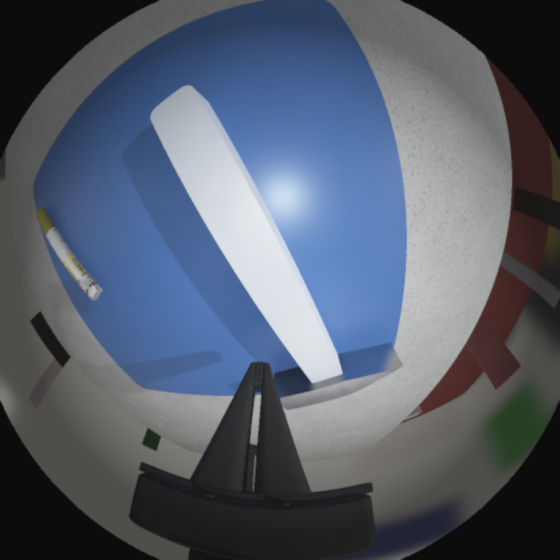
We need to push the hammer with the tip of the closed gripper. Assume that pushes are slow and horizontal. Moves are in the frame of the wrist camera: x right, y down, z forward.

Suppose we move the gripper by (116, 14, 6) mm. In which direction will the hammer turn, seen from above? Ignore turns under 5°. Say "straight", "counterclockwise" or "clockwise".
clockwise

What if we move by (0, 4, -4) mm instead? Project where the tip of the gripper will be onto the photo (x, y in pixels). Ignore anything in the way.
(260, 374)

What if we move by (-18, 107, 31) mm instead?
(250, 434)

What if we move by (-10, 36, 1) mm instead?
(249, 403)

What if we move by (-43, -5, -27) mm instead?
(189, 371)
